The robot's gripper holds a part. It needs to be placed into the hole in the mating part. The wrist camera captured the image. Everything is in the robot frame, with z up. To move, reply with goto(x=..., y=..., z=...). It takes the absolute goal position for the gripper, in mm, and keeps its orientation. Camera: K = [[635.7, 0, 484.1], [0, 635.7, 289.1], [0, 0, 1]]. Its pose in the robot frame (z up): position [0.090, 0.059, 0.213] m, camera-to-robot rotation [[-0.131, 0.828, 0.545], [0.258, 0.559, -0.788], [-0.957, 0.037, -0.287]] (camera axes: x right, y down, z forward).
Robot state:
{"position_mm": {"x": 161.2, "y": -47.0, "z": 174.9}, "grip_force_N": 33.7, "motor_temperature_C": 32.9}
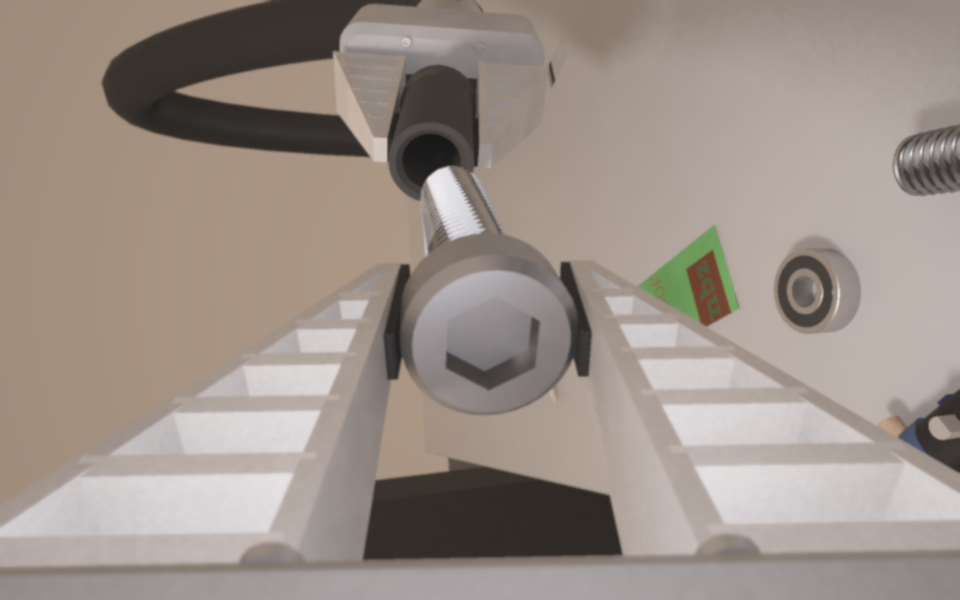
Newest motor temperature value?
32.9 C
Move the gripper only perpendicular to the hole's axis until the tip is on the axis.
goto(x=163.1, y=-48.9, z=182.4)
